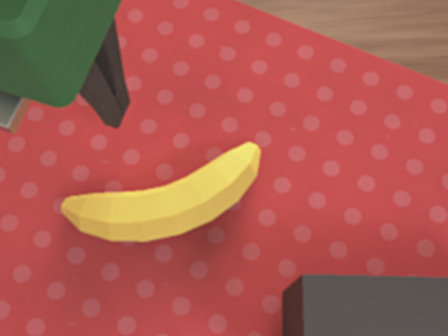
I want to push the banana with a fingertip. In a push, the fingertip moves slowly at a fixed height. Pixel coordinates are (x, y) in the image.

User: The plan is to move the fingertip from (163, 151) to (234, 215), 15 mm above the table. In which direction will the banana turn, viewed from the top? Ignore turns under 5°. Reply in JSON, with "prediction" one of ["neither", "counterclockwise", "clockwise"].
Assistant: {"prediction": "clockwise"}
